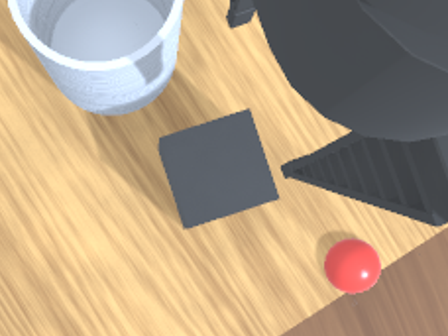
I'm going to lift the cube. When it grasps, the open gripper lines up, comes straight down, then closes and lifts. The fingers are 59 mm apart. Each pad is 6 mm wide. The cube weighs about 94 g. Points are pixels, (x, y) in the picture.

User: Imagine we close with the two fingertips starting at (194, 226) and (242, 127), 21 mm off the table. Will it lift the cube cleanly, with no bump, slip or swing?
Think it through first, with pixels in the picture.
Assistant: Way in: a finger hits the cube at (189, 223).
Answer: No.
